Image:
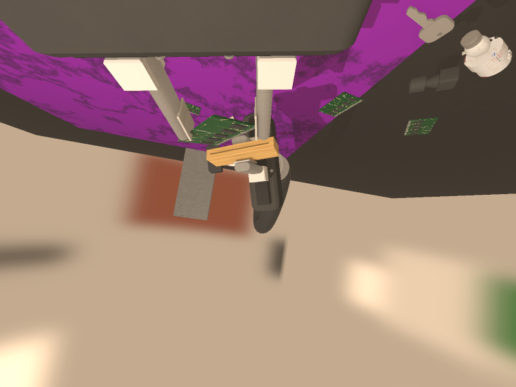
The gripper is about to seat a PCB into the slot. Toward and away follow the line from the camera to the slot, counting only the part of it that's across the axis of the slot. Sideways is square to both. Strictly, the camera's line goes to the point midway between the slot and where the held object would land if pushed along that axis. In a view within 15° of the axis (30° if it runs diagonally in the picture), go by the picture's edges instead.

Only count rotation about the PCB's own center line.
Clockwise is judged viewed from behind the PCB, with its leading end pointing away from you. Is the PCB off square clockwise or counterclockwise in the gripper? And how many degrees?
6° counterclockwise
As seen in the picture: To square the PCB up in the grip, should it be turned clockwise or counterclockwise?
clockwise
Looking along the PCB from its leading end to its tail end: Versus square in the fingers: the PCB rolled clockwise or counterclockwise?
clockwise
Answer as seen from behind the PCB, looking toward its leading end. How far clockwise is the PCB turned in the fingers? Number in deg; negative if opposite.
-6
